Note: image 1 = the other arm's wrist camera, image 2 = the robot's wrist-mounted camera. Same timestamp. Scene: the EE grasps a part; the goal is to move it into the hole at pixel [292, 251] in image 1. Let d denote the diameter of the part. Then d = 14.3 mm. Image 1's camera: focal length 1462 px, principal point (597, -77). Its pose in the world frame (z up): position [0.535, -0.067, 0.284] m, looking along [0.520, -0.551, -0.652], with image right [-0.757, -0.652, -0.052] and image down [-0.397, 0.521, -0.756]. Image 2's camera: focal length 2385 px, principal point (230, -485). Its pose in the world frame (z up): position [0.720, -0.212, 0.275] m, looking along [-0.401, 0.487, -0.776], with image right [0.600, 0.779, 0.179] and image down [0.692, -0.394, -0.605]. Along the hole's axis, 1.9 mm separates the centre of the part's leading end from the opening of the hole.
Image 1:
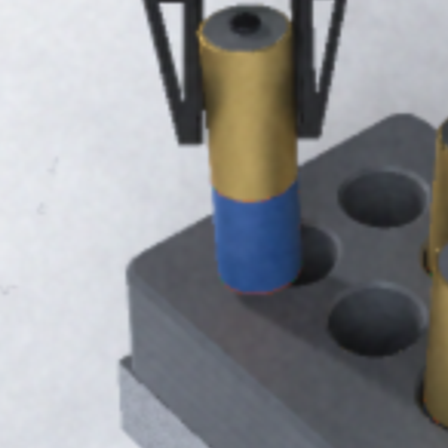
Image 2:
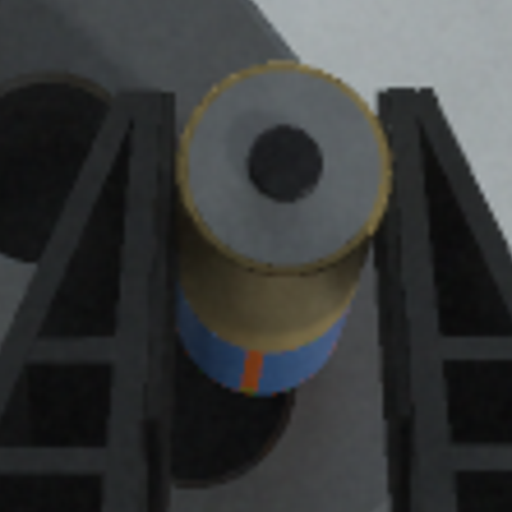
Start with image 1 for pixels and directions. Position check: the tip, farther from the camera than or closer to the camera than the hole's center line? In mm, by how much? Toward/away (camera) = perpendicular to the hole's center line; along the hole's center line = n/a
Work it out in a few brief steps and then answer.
Tip at (260, 267), hole at (292, 251)
Gap along the axis ≈ 1.9 mm
Pushed straight in, it lands at (260, 275)
Its miss has a component of 22.5 px closer to the camera
Scale that way ≈ 4.0 px/mm
Offset = 22.5 / 4.0 = 5.6 mm
Final answer: closer, 5.6 mm
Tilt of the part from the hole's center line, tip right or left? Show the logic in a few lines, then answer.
Tip at (260, 267)
50 mm back along its center line: (245, 27)
If it were straight, that would be at (259, 28)
The difference has a component of 13.9 px left
At about 6.57 px/mm, that's 13.9 / 6.57 = 2.1 mm
Its tail end leans asin(2.1 / 50) = 2° that way, so its tip points right
Final answer: right
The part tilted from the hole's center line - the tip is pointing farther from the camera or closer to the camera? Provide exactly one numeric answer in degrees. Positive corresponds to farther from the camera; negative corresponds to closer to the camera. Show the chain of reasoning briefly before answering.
If it were straight, the part would be seen about 47° from end-on
It's seen about 47° from end-on
Its tail end leans 47 - 47 = 0°
Final answer: 0
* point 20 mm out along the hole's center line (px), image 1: (293, 163)
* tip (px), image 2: (259, 306)
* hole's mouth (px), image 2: (193, 377)
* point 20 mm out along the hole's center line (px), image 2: (184, 333)
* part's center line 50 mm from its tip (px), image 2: (284, 166)
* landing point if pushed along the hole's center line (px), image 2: (259, 311)
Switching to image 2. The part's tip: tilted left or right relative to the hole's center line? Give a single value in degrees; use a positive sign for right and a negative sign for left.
-2
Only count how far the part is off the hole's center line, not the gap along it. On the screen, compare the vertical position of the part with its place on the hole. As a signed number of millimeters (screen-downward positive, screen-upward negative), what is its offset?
-5.4 mm
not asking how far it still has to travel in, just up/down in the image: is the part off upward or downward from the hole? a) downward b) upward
b
